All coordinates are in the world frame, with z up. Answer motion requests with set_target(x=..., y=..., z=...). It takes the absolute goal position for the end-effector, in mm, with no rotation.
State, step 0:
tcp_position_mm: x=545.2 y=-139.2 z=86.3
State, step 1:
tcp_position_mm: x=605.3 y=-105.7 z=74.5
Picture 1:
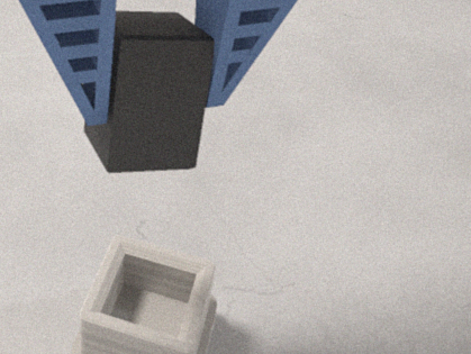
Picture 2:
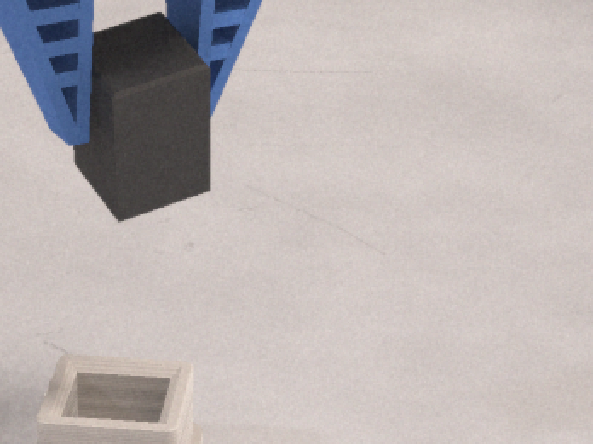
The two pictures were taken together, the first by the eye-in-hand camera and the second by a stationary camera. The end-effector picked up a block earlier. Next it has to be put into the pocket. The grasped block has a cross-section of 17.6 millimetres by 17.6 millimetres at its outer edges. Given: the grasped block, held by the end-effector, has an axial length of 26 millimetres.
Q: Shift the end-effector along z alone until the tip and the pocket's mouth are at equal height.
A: set_target(x=605.3, y=-105.7, z=33.2)
